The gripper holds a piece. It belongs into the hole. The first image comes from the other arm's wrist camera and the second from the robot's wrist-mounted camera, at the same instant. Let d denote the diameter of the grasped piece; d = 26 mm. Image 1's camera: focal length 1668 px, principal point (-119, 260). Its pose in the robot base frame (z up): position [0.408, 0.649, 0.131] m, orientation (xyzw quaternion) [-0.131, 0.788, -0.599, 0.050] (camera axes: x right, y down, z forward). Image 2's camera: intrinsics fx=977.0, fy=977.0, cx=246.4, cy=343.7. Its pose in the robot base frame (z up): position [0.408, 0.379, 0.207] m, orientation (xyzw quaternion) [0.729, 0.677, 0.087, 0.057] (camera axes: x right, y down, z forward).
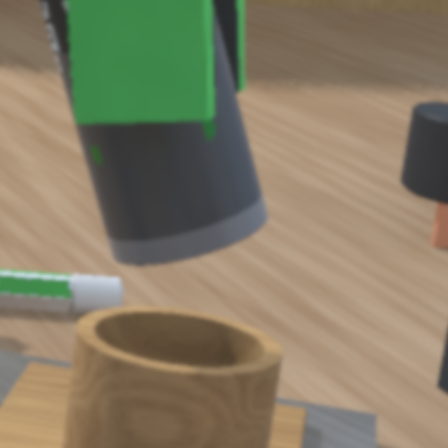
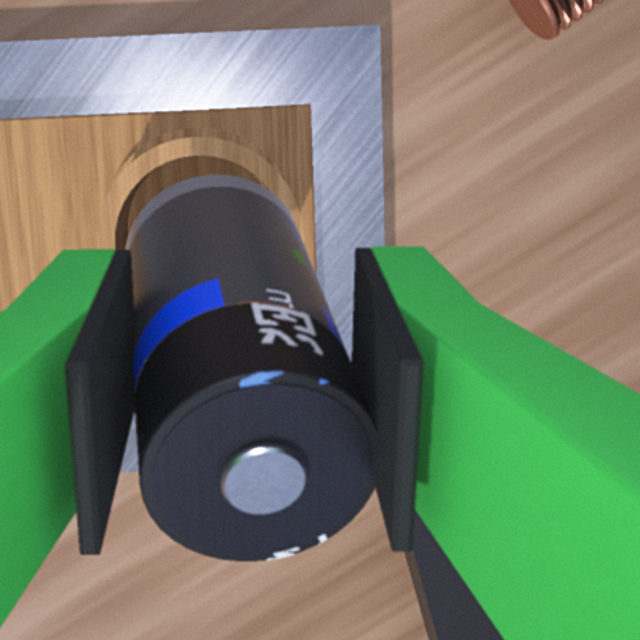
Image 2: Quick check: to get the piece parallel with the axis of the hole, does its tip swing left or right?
Right
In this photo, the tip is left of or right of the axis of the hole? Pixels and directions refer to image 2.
Right
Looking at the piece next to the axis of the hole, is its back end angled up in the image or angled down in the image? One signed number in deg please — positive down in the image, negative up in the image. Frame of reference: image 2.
+21
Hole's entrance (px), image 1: (178, 338)
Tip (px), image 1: (190, 237)
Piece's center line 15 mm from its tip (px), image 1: (166, 151)
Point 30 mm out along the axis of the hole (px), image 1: (201, 164)
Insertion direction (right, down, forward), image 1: [-0.08, 0.96, 0.28]
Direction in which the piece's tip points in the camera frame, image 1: [0.30, 0.93, 0.23]
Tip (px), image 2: (213, 255)
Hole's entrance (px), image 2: (200, 242)
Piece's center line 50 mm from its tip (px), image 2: (263, 475)
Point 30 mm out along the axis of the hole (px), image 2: (201, 264)
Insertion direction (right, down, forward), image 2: [-0.05, -0.20, 0.98]
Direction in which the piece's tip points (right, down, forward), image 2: [-0.13, -0.54, 0.83]
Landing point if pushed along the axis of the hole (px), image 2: (211, 243)
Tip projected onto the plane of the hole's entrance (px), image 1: (176, 341)
